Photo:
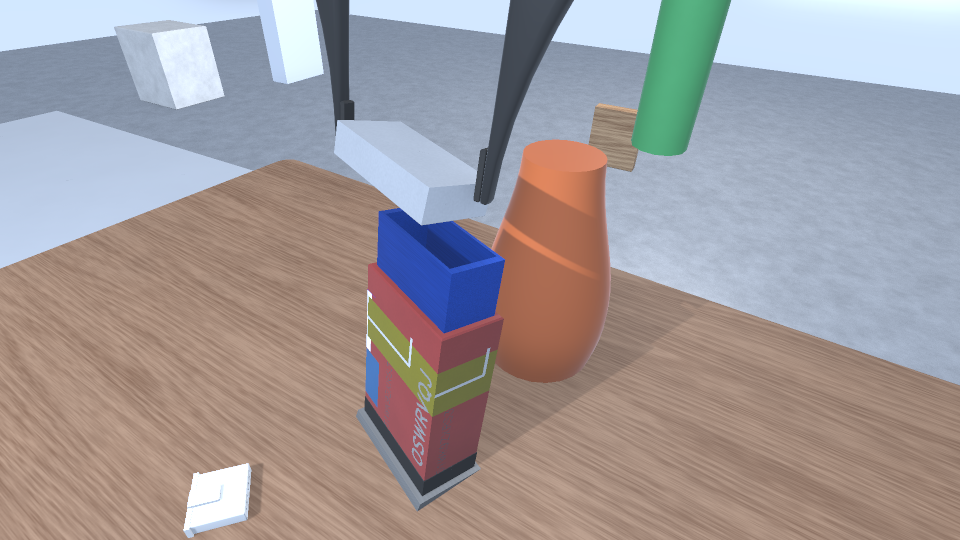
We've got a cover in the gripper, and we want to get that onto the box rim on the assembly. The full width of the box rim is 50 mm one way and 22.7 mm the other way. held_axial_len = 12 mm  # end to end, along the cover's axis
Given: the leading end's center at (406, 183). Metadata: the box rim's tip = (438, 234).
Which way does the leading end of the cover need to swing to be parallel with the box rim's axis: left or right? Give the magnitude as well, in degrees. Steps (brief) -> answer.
Leading end at (406, 183)
10 mm back along its center line: (411, 155)
If it were straight, that would be at (408, 155)
The difference has a component of 3.6 px right
At about 3.11 px/mm, that's 3.6 / 3.11 = 1.2 mm
Its rear end leans asin(1.2 / 10) = 7° that way, so its leading end points left
=> Right, 7°
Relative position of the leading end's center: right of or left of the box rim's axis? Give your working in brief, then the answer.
Leading end at (406, 183), box rim at (438, 234)
Gap along the axis ≈ 19.4 mm
Pushed straight on, it lands at (403, 235)
Its miss has a component of 35.2 px left
Scale that way ≈ 2.78 px/mm
Offset = 35.2 / 2.78 = 12.7 mm
=> Left
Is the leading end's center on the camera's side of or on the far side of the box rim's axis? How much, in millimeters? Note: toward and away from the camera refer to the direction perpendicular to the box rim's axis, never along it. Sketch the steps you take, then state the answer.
Leading end at (406, 183), box rim at (438, 234)
Gap along the axis ≈ 19.4 mm
Pushed straight on, it lands at (403, 235)
Its miss has a component of 4.3 px towards the camera
Scale that way ≈ 1.28 px/mm
Offset = 4.3 / 1.28 = 3.4 mm
=> Camera's side, 3.4 mm
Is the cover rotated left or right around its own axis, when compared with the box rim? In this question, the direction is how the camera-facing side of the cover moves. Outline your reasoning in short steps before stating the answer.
Across its leading end, its midline runs from (373, 186) to (436, 181)
Matched to the box rim, that would run from (371, 185) to (437, 182)
So it's rolled about 4° right
=> Right
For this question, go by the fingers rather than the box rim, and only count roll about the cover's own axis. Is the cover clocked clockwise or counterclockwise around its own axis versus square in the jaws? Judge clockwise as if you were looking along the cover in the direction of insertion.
Clockwise
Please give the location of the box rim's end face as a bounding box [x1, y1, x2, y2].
[378, 203, 505, 274]
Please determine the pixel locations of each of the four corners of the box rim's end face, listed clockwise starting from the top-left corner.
(378, 211), (428, 203), (505, 259), (451, 274)
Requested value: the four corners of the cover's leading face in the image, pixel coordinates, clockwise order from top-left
(333, 153), (395, 152), (484, 216), (420, 226)
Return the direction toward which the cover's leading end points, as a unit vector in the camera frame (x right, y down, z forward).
[-0.25, 0.83, 0.50]
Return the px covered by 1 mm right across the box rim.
2.7
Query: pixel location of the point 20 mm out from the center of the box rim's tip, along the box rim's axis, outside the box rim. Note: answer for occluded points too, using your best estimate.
(444, 182)
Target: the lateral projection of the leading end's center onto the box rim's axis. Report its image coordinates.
(443, 184)
